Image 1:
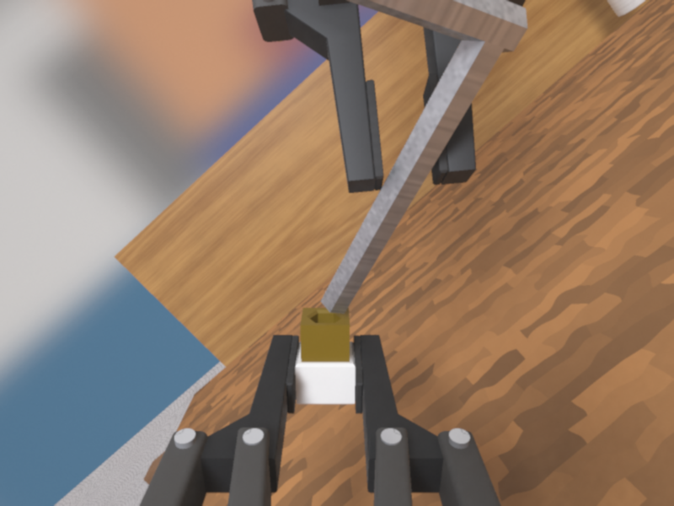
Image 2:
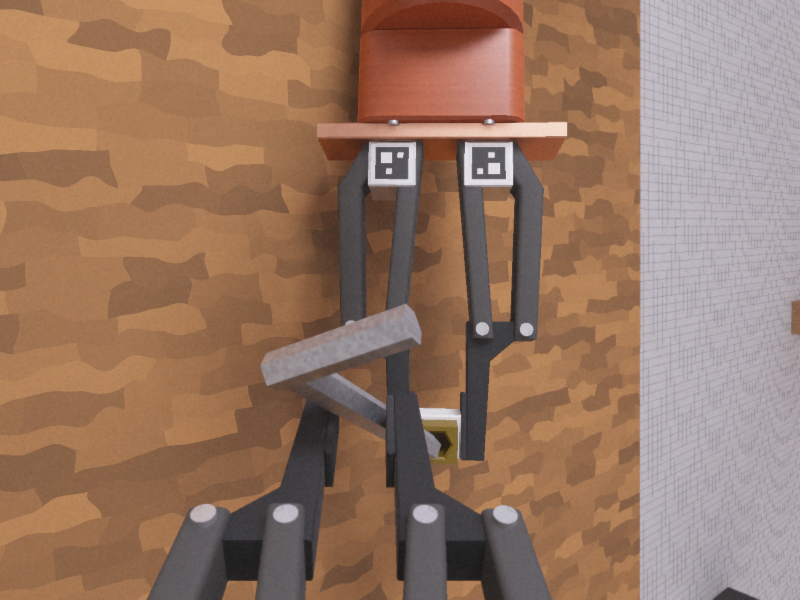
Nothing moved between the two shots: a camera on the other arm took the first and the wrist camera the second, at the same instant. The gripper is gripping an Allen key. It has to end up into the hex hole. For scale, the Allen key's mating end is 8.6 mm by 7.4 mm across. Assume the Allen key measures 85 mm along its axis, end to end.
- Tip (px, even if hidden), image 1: (334, 303)
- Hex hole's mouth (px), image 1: (325, 316)
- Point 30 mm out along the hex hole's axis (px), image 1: (324, 212)
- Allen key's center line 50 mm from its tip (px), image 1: (415, 161)
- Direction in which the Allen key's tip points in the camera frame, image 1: [-0.36, 0.69, 0.63]
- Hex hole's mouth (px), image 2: (436, 445)
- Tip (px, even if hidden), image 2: (429, 448)
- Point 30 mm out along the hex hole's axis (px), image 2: (437, 472)
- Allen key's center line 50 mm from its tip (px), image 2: (357, 406)
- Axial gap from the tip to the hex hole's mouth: 3.7 mm
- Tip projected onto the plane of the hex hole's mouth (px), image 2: (429, 445)
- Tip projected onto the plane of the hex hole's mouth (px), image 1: (334, 316)
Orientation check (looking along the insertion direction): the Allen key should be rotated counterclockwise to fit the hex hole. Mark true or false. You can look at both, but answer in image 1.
False
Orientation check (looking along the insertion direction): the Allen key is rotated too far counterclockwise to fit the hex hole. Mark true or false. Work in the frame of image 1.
True
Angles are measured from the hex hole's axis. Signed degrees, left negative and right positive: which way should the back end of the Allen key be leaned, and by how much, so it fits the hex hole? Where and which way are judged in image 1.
-21°
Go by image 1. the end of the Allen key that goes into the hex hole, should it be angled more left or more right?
right
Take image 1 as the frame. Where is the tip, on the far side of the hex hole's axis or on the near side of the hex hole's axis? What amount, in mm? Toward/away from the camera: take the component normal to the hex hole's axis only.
Far side, 0.1 mm
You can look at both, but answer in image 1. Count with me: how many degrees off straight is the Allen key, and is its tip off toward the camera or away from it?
27 degrees, away from the camera.
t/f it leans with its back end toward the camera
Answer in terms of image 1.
true
